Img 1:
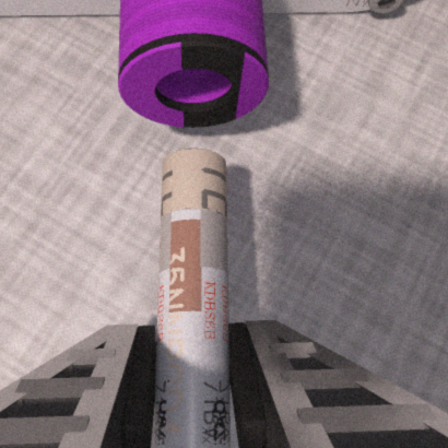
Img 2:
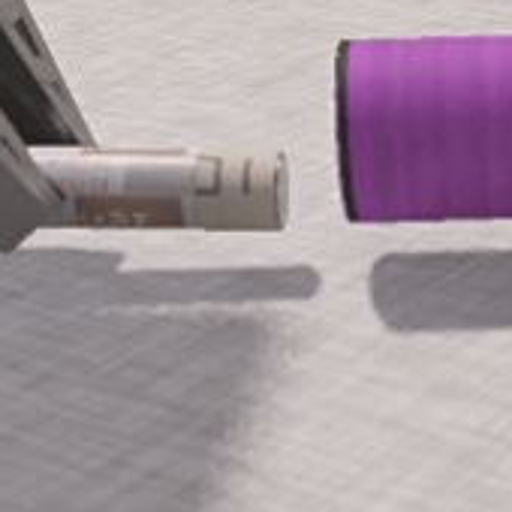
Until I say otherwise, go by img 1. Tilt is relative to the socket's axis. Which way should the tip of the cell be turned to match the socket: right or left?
Left
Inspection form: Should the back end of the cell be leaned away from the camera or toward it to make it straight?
The back end should be leaned 2° away from the camera.
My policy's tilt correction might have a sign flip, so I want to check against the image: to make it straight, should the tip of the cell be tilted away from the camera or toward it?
The tip should be tilted toward the camera.
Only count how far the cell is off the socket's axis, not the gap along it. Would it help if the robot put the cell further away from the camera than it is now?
No
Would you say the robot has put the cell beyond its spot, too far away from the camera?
Yes
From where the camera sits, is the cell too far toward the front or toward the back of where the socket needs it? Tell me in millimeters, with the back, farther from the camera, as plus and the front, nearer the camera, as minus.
+7.7 mm
